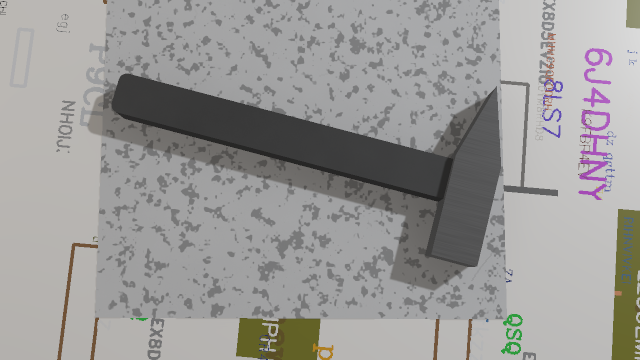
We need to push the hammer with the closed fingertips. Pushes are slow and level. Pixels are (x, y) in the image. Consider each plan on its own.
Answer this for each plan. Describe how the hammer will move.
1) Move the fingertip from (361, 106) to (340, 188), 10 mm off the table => It slides, and turns counterclockwise by about 30° (seen from above).
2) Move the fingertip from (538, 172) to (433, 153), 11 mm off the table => It slides, and turns counterclockwise by about 40° (seen from above).
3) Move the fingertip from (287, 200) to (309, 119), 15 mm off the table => It slides, and turns clockwise by about 20° (seen from above).
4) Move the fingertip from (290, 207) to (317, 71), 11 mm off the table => It slides, and turns clockwise by about 30° (seen from above).
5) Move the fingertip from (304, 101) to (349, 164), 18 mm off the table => It slides, and turns counterclockwise by about 20° (seen from above).
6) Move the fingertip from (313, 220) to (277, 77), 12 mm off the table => It slides, and turns clockwise by about 25° (seen from above).
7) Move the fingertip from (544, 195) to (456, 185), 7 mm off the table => It slides along with almost no turn.
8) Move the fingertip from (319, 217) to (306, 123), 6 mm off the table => It slides, and turns clockwise by about 15° (seen from above).
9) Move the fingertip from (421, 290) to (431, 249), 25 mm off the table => It slides along with almost no turn.
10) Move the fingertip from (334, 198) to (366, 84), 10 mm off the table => It slides, and turns clockwise by about 40° (seen from above).
